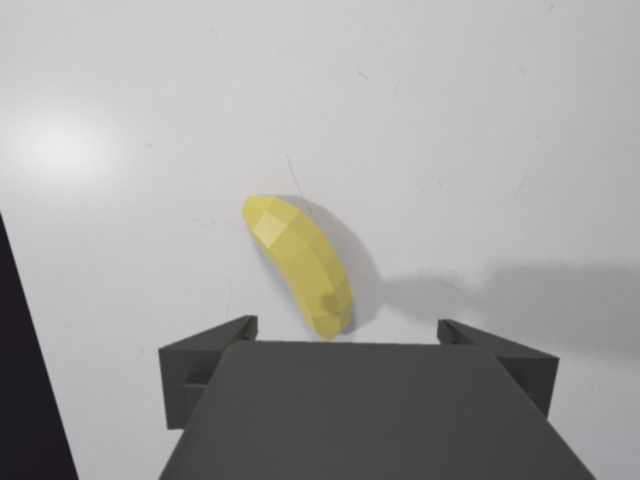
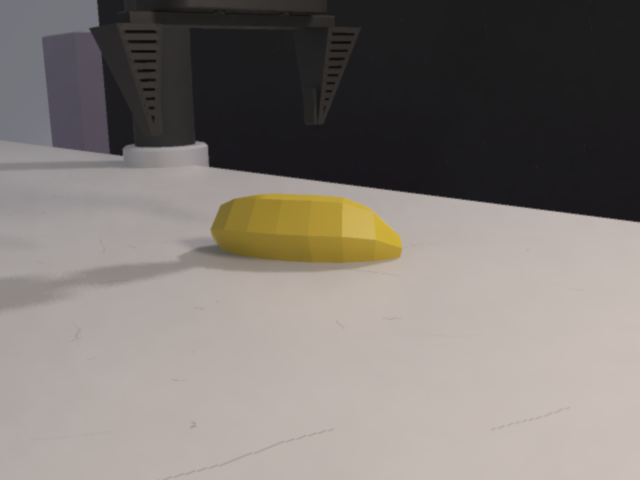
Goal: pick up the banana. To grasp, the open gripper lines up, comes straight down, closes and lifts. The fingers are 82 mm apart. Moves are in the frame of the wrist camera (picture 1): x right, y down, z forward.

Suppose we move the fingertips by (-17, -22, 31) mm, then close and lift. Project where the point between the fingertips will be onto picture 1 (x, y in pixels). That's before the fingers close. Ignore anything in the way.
(311, 271)

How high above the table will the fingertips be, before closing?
29 mm

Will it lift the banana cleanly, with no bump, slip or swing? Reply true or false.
false

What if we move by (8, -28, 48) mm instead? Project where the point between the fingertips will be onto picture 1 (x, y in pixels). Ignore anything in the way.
(354, 258)

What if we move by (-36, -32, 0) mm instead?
(268, 256)

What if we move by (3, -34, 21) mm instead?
(349, 250)

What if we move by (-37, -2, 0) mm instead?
(266, 321)
